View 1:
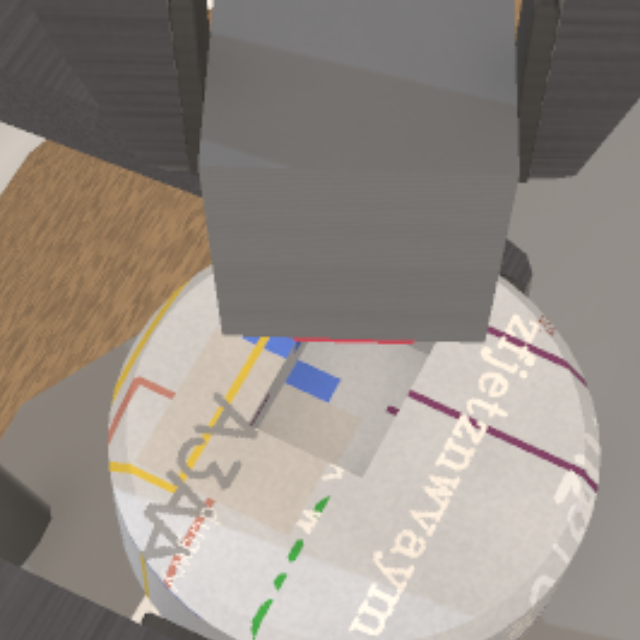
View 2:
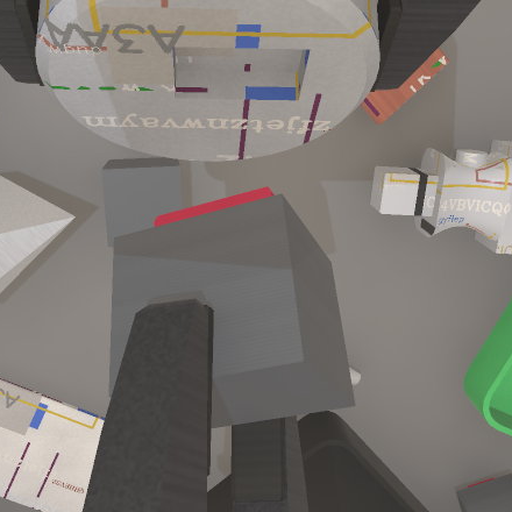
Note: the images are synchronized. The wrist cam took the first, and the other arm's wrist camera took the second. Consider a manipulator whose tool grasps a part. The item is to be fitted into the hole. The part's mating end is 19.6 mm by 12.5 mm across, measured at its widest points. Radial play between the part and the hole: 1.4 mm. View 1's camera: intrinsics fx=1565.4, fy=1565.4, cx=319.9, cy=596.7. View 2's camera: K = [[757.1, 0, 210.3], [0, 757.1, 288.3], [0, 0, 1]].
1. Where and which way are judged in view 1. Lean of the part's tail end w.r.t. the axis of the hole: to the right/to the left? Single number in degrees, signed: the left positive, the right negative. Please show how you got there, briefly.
Tip at (355, 270)
30 mm back along its center line: (362, 52)
If it were straight, that would be at (380, 79)
The difference has a component of 21.8 px to the left
At about 11.4 px/mm, that's 21.8 / 11.4 = 1.9 mm
Its tail end leans asin(1.9 / 30) = 4° that way, so its tip points to the right
Answer: +4
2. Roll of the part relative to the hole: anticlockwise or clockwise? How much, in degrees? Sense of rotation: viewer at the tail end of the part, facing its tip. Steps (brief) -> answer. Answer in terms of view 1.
Across its tip, its midline runs from (299, 269) to (411, 272)
Matched to the hole, that would run from (305, 251) to (406, 290)
So it's rolled about 24° anticlockwise
Answer: Anticlockwise, 24°
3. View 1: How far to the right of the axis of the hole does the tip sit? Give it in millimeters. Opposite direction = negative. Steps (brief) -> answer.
Tip at (355, 270), hole at (345, 378)
Gap along the axis ≈ 26.4 mm
Pushed straight in, it lands at (339, 392)
Its miss has a component of 4.3 px to the left
Scale that way ≈ 8.26 px/mm
Offset = 4.3 / 8.26 = 0.5 mm
Answer: -0.5
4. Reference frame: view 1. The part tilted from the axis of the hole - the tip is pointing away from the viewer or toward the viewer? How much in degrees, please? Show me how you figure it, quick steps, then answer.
If it were straight, the part would be seen about 33° from end-on
It's seen about 39° from end-on
Its tail end leans 39 - 33 = 6° away from the viewer, so its tip points toward the viewer
Answer: Toward, 6°
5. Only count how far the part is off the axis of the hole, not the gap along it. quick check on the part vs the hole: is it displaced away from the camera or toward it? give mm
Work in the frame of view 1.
toward the camera, 2.0 mm
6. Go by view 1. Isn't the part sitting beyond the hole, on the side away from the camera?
No
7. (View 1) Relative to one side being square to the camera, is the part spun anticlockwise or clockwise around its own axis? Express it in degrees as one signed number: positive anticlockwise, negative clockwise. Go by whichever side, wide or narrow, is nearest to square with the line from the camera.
0
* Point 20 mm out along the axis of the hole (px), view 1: (358, 288)
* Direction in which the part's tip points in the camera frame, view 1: [0.00, 0.46, 0.89]
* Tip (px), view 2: (225, 217)
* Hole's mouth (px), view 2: (239, 75)
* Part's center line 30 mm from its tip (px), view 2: (239, 399)
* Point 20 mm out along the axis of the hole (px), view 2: (239, 181)
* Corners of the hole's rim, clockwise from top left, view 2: (172, 46), (310, 49), (298, 100), (175, 98)
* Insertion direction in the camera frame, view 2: [0.01, -0.95, 0.31]
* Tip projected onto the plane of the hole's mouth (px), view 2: (226, 75)
